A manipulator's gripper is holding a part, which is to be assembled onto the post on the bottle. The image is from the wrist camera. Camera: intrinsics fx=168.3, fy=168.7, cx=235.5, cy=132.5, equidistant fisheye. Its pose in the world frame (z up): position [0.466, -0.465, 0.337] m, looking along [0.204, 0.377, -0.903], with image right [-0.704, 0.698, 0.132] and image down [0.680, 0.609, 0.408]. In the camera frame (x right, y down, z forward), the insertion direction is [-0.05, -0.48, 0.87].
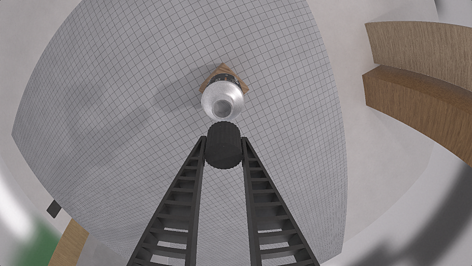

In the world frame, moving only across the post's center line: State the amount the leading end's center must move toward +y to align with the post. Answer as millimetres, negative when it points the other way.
-7
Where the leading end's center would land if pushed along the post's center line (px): (224, 116)

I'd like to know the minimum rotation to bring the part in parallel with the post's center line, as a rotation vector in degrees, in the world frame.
[6, -6, -1]
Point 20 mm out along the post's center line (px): (221, 117)

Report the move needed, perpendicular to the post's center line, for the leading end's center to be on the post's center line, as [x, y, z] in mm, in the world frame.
[-4.5, -7.4, 0.5]
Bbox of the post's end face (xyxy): [212, 99, 232, 119]
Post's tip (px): (222, 109)

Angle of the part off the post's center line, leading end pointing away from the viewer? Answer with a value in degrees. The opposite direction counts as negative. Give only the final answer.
-9

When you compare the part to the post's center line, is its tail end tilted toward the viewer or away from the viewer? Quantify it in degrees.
9 degrees away
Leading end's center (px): (223, 134)

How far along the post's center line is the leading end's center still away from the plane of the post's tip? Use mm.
Hard to tell at this size: about 30 to 49 mm. A closer look would settle it.
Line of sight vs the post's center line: 21 degrees
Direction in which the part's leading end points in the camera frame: [-0.04, -0.61, 0.79]

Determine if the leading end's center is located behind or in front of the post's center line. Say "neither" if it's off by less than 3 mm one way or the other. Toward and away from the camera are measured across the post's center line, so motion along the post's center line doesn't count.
Behind

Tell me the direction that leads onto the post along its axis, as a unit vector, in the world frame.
[-0.12, 0.00, -0.99]
